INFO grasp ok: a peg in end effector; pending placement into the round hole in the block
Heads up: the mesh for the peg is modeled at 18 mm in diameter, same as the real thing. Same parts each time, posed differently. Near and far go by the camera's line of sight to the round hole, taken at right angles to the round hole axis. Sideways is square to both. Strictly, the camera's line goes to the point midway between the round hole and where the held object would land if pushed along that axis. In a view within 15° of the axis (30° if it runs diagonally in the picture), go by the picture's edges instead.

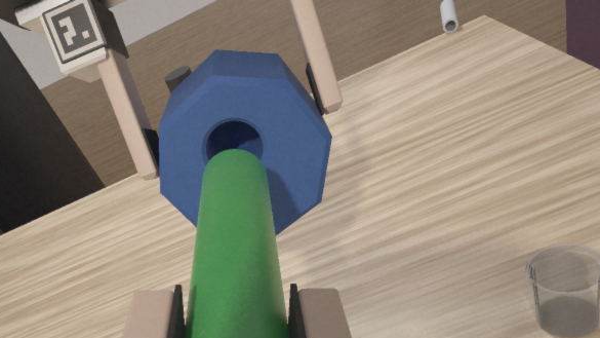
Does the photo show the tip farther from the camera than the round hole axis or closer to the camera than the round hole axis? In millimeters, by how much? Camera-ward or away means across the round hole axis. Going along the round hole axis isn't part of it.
0 mm
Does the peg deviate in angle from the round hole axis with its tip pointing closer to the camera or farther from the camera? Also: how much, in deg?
0 degrees
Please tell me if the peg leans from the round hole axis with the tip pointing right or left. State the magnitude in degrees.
0 degrees
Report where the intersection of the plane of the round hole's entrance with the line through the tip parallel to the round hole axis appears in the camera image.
(234, 150)

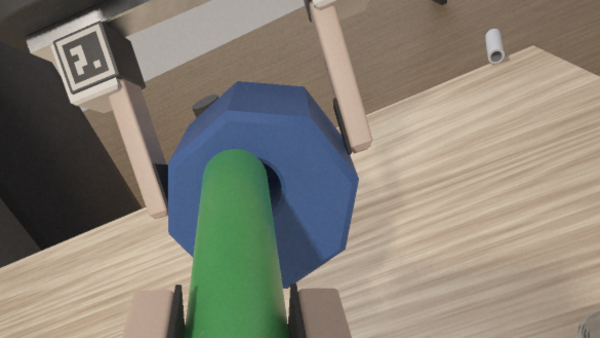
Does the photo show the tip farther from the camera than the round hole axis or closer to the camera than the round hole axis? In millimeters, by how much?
Closer, 4 mm
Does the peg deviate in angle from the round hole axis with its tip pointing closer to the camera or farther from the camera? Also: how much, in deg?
Closer, 2 degrees
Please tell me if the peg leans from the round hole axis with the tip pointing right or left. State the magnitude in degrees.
Left, 5 degrees
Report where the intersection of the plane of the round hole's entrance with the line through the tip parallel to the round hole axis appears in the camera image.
(235, 176)

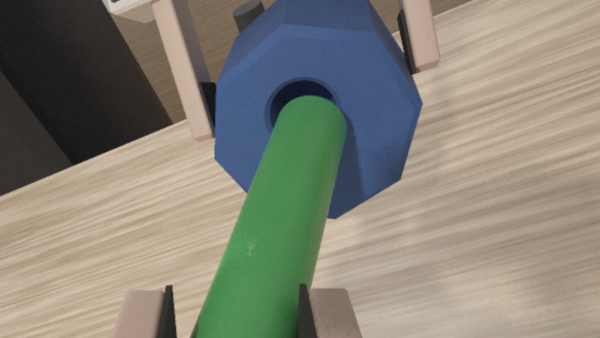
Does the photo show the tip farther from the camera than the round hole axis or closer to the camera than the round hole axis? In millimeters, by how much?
0 mm
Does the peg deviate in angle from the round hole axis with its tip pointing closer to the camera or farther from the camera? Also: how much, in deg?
Closer, 7 degrees
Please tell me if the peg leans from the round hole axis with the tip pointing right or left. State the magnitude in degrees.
Right, 8 degrees
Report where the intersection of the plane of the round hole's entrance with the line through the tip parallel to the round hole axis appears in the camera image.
(312, 115)

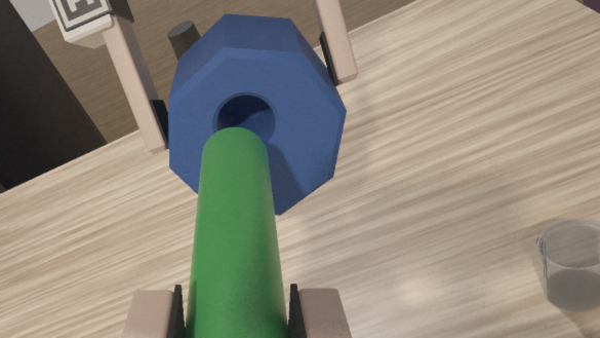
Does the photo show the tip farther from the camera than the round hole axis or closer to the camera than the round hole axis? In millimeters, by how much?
Closer, 1 mm
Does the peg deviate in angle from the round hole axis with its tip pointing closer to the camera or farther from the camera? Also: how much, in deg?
0 degrees
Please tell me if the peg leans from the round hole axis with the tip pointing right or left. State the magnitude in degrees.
0 degrees
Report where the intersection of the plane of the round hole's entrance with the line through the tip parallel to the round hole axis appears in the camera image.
(234, 123)

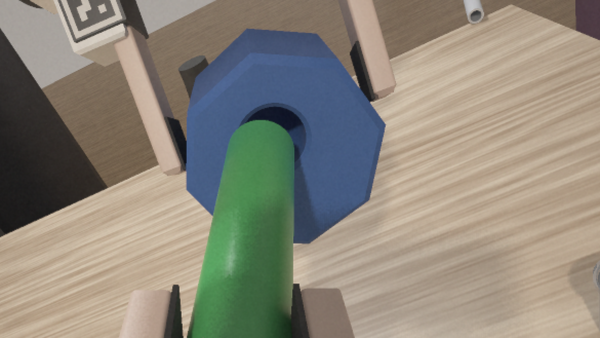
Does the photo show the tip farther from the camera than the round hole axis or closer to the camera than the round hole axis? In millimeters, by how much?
0 mm
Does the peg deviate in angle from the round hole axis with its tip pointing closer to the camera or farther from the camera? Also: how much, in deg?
Closer, 6 degrees
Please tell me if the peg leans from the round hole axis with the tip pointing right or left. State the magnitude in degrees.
Right, 7 degrees
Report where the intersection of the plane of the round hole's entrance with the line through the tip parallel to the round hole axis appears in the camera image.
(260, 145)

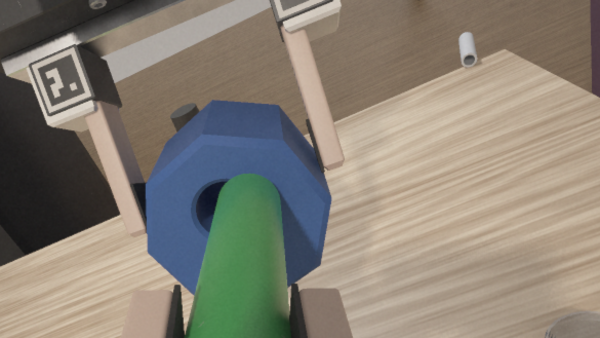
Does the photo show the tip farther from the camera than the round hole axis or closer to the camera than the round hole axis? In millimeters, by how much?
Closer, 5 mm
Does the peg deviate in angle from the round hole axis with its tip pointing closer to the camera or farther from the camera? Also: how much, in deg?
Farther, 4 degrees
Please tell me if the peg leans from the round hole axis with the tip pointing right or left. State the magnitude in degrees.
Right, 1 degree
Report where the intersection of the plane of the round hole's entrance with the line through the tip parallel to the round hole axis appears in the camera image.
(249, 199)

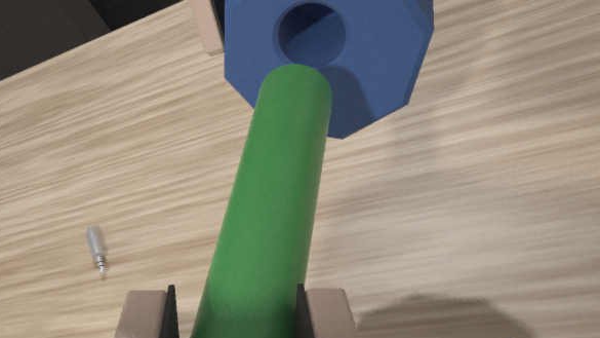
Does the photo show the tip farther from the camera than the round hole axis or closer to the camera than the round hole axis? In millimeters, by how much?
Farther, 2 mm
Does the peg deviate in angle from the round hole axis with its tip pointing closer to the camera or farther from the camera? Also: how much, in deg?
0 degrees
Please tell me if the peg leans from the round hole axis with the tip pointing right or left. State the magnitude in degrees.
0 degrees
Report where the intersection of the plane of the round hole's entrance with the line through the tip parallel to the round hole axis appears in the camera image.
(306, 45)

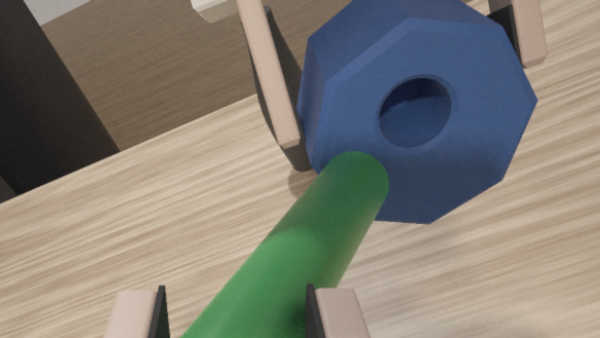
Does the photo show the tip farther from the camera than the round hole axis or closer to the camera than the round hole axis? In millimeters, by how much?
Farther, 6 mm
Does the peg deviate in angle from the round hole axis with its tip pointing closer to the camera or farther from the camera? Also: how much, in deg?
Farther, 18 degrees
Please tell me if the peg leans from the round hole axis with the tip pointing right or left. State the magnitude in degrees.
Right, 19 degrees
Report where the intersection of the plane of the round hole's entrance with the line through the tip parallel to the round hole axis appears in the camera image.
(353, 175)
